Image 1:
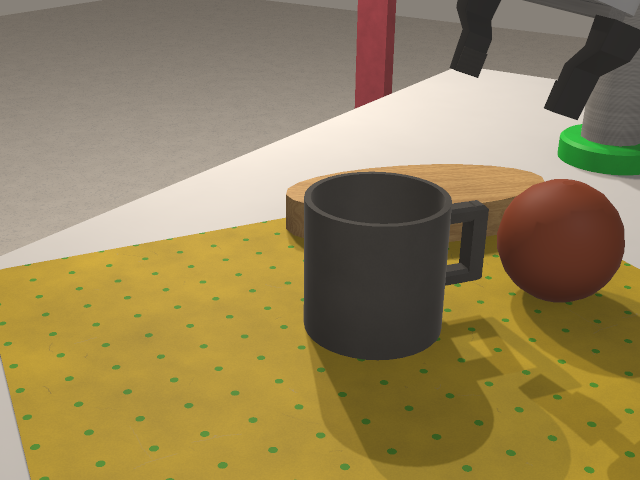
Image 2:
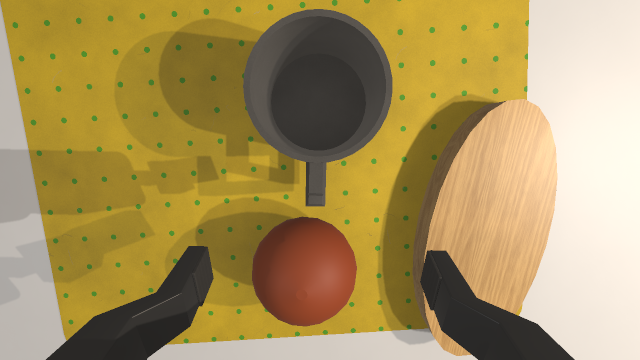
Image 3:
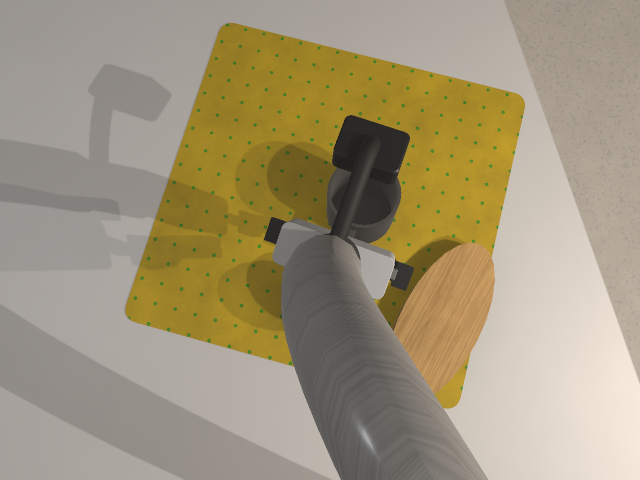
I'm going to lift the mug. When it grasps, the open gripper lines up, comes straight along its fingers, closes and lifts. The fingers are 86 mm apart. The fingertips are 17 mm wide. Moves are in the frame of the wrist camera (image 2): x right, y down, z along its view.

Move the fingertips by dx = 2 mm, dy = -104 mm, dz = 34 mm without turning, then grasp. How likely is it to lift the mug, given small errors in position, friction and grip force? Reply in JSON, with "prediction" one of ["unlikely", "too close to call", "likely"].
{"prediction": "too close to call"}
